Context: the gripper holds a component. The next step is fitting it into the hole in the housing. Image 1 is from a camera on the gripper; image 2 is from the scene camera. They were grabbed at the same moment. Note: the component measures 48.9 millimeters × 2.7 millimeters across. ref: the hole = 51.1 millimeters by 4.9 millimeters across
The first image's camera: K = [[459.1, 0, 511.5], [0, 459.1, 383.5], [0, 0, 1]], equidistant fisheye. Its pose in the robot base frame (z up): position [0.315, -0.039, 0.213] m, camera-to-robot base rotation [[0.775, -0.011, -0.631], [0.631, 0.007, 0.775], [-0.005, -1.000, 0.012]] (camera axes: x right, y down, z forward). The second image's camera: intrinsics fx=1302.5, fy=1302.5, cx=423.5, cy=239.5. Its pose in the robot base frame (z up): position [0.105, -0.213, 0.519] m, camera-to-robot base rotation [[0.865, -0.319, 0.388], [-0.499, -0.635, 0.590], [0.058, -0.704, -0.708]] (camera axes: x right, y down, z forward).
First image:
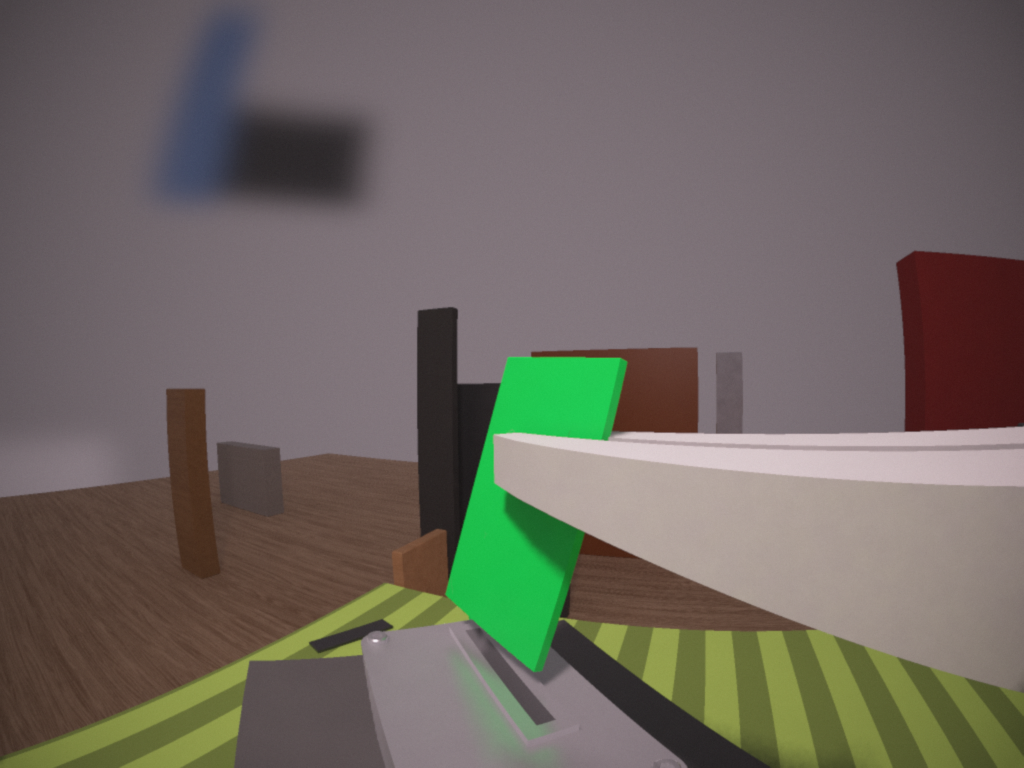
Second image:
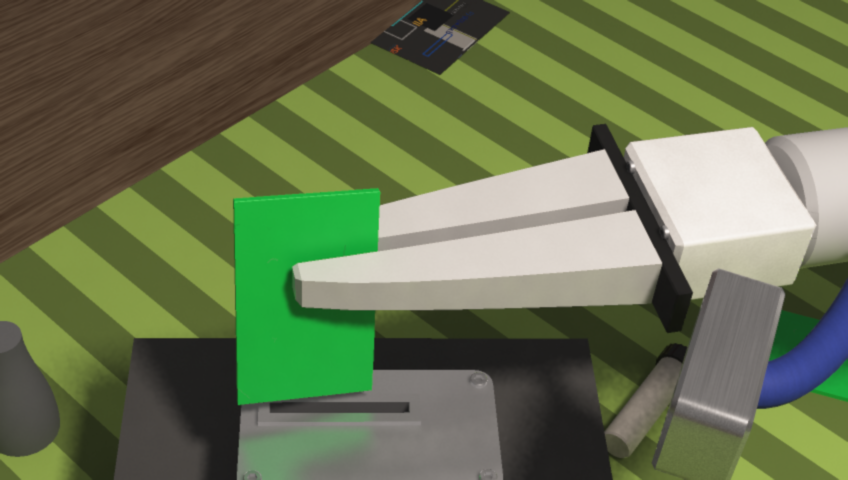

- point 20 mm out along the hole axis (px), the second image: [340, 373]
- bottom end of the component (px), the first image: [487, 629]
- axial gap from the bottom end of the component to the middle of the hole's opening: 6.7 mm
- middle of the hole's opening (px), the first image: [503, 669]
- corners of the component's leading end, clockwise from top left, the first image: [445, 595], [452, 595], [541, 671], [533, 672]
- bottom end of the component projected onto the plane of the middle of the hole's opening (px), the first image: [487, 648]
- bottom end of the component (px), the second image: [305, 395]
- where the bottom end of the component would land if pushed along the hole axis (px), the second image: [305, 407]
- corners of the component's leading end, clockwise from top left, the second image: [237, 400], [370, 386], [372, 390], [238, 405]
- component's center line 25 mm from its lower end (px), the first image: [508, 552]
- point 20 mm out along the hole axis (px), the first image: [502, 608]

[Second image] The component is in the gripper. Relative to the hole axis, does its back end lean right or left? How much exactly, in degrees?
right, 1°

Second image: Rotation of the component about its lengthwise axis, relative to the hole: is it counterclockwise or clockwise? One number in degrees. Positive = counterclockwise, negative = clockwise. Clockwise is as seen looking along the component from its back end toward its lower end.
11
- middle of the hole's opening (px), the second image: [339, 407]
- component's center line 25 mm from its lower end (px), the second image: [305, 337]

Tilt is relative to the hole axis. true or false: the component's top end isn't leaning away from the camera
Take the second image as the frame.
false
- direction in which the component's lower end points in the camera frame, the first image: [-0.25, 0.96, -0.11]
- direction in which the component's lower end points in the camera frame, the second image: [-0.05, 0.87, 0.49]
